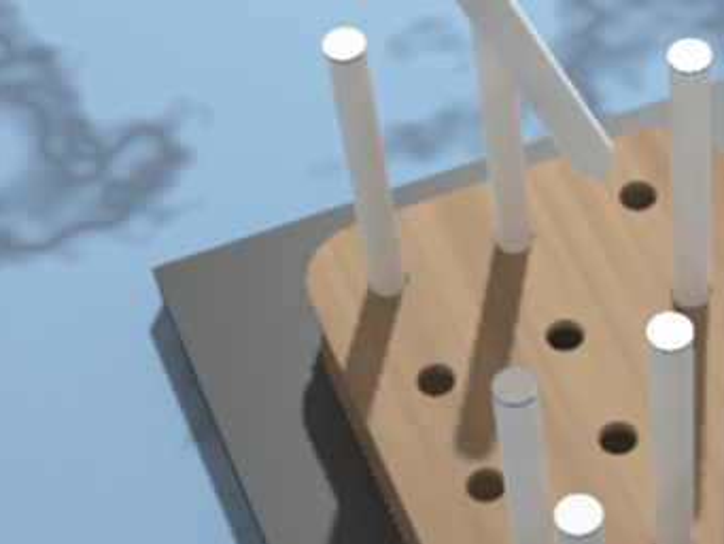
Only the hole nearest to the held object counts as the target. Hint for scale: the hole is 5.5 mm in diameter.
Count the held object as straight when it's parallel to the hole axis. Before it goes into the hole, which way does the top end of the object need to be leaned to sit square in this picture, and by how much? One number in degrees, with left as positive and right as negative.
-23°
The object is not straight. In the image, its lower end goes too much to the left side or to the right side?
right
